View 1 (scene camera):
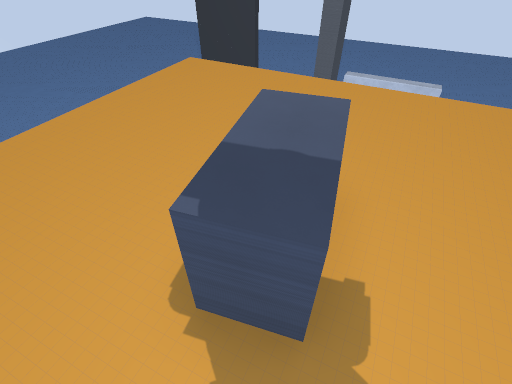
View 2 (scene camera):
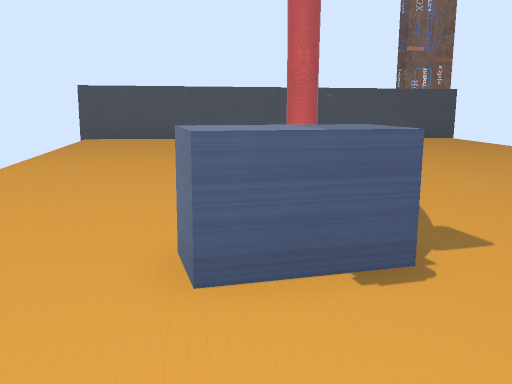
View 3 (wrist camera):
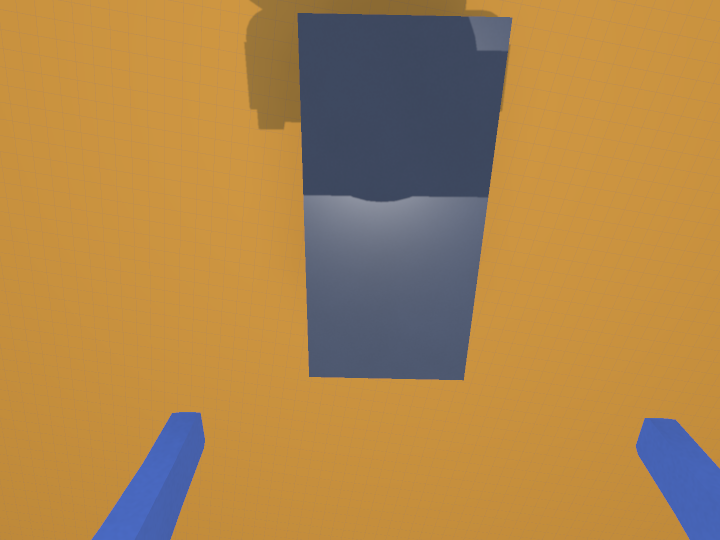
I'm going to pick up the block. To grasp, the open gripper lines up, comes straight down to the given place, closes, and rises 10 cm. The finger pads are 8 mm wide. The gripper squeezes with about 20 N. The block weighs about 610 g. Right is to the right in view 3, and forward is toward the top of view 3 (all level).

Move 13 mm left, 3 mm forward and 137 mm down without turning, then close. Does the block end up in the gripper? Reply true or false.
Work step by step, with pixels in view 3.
Open fingertips: [269, 187] and [444, 189]
Their height above the table: 43 mm
Way in: a finger hits the block at [470, 210].
Answer: false

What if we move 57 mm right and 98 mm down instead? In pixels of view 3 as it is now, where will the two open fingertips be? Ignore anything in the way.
[450, 226] and [661, 228]
